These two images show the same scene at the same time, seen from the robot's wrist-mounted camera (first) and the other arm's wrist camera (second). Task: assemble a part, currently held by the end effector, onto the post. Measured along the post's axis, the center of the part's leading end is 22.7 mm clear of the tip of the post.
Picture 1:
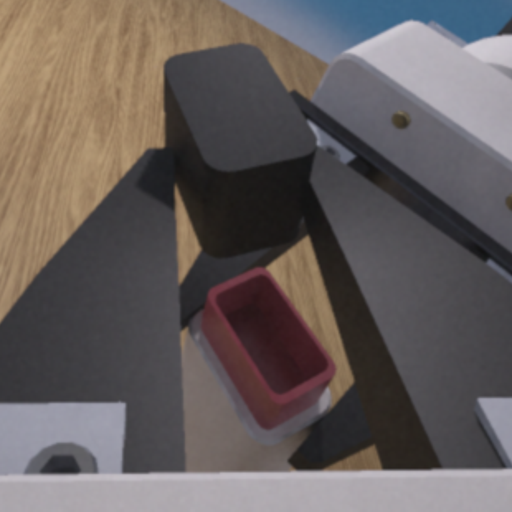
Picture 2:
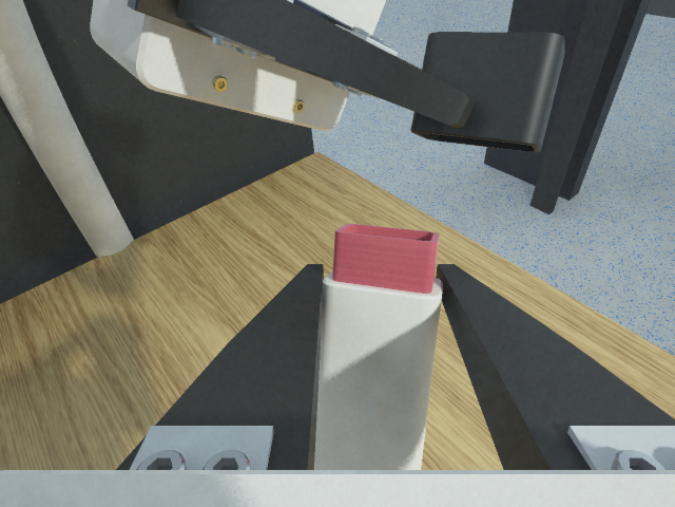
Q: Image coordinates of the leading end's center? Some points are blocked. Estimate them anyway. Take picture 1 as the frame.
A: (228, 189)
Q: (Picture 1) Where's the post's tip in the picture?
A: (270, 330)
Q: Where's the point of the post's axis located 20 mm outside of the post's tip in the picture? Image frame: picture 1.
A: (293, 273)
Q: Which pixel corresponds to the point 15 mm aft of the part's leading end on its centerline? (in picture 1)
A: (233, 128)
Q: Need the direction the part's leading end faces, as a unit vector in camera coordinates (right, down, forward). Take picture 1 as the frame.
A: [0.01, 0.73, 0.68]
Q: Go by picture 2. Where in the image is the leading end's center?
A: (474, 142)
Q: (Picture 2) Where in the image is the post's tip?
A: (388, 232)
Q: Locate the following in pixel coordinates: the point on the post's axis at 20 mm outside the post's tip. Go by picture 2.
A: (395, 149)
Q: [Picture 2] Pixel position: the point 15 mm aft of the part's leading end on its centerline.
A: (489, 74)
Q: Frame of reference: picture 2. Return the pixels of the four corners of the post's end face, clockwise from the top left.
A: (333, 231), (347, 223), (439, 232), (437, 242)
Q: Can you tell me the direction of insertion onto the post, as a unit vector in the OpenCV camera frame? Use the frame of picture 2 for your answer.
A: [-0.06, 0.97, 0.23]
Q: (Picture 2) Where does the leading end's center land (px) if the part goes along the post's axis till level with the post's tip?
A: (462, 238)
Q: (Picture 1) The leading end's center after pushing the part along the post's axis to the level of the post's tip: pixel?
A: (211, 259)
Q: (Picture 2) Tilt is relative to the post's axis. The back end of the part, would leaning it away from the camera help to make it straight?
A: No
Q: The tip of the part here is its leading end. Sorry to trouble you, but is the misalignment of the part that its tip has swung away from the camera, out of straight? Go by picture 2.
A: No
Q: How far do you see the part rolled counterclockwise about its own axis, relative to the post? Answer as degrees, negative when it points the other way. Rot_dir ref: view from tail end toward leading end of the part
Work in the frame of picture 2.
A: -13
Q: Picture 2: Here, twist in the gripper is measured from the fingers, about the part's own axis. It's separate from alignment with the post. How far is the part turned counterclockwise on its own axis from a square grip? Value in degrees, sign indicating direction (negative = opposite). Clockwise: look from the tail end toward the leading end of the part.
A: 15
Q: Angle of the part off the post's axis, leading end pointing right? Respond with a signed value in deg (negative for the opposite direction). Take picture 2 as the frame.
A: -5
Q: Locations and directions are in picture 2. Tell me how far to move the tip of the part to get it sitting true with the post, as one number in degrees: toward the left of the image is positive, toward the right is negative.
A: -5°
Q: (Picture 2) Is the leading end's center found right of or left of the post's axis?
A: Right
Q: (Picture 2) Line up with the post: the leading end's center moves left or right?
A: Left
